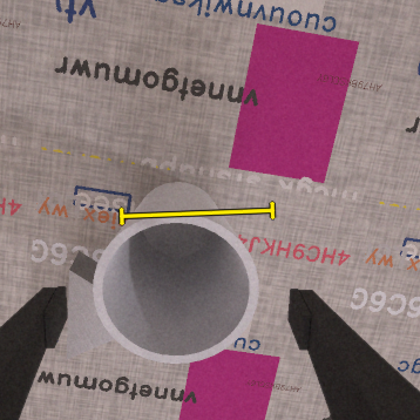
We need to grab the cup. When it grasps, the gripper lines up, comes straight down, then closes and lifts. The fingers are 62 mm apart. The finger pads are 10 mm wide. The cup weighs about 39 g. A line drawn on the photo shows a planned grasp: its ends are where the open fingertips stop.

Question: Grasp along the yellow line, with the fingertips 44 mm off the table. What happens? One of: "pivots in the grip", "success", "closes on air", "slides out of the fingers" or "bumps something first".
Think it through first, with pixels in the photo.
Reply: Open fingertips: (121, 216) and (272, 210)
Way in: a finger hits the cup at (107, 254).
Answer: bumps something first
